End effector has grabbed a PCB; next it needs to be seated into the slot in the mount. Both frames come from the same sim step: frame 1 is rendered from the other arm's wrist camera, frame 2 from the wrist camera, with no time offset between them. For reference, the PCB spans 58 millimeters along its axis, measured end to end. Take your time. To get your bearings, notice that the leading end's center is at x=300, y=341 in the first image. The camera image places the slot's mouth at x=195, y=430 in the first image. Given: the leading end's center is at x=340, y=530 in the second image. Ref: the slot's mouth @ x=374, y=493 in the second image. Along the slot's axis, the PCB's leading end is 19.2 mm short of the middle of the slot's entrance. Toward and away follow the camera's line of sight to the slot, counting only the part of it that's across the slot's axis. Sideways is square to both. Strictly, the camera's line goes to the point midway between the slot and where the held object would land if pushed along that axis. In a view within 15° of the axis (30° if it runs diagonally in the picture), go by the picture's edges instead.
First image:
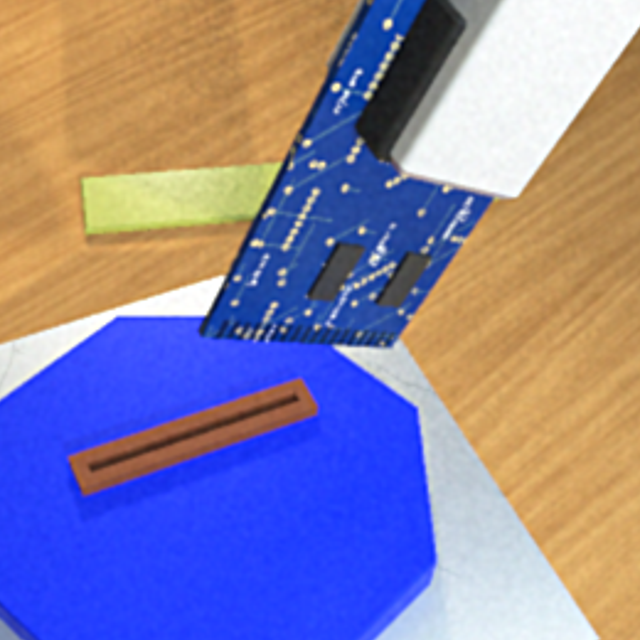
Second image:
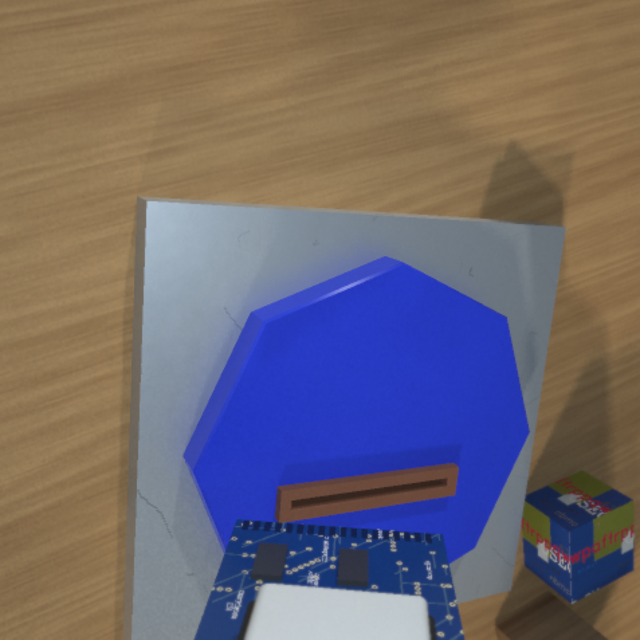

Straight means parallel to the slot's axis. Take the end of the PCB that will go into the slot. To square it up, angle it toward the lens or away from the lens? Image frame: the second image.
Toward the lens
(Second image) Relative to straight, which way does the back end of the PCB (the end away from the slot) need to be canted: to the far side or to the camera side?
Far side
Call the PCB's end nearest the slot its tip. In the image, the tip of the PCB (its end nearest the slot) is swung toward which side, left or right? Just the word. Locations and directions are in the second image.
right
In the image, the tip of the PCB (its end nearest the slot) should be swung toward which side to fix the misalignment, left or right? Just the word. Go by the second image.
left
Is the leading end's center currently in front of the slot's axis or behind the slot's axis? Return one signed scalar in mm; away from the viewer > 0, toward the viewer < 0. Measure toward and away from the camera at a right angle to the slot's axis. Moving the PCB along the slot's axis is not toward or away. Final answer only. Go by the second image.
-15
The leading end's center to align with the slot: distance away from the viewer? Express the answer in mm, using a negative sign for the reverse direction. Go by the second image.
+15
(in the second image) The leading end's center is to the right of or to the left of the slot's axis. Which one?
Left
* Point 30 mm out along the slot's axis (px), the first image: x=185, y=308
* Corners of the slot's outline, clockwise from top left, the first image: x=86, y=462, x=294, y=391, x=299, y=400, x=90, y=471
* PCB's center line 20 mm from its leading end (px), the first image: x=359, y=242
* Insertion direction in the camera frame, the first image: [-0.04, 0.48, 0.87]
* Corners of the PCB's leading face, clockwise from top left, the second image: x=237, y=518, x=442, y=533, x=441, y=541, x=236, y=526
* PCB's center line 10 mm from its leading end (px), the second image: x=338, y=557
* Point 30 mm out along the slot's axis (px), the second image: x=447, y=561
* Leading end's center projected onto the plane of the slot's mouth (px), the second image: x=301, y=487
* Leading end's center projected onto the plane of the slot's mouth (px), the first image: x=296, y=415
